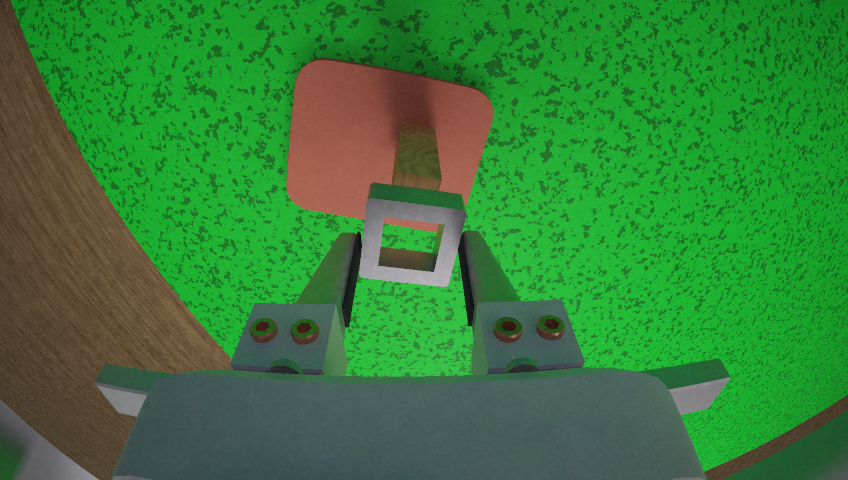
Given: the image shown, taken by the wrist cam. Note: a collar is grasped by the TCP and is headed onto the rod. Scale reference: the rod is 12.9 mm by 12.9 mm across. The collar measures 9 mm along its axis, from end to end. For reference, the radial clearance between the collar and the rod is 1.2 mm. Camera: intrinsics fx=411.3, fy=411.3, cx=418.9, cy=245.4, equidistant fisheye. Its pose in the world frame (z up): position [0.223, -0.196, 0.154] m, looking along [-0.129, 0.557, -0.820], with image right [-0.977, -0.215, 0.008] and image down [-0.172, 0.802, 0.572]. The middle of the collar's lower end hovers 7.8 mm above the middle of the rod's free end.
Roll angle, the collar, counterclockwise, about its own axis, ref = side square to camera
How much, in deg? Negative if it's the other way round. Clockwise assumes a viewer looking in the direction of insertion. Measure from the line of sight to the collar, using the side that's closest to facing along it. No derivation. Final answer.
-9
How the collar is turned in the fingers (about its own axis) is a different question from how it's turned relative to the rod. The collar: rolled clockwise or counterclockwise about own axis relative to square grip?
Clockwise
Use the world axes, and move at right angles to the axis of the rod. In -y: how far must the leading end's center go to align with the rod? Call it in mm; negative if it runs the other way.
6
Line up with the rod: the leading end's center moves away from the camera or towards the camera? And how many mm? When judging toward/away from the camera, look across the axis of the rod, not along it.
Towards, 6 mm
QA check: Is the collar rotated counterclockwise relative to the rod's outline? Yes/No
Yes
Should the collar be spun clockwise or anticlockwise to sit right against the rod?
clockwise
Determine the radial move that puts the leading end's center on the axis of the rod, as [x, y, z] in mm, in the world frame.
[0.0, -5.8, 0.0]
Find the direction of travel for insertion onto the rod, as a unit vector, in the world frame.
[0.00, 0.00, -1.00]
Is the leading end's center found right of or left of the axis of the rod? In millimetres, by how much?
Left, 1 mm
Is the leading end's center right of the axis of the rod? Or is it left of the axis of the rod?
Left
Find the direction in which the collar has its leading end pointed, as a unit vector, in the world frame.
[0.01, 0.01, -1.00]
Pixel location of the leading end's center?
(410, 227)
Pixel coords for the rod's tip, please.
(414, 195)
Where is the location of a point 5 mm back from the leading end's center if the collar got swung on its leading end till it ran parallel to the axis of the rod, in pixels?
(409, 237)
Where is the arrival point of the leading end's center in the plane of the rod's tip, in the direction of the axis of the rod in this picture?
(410, 213)
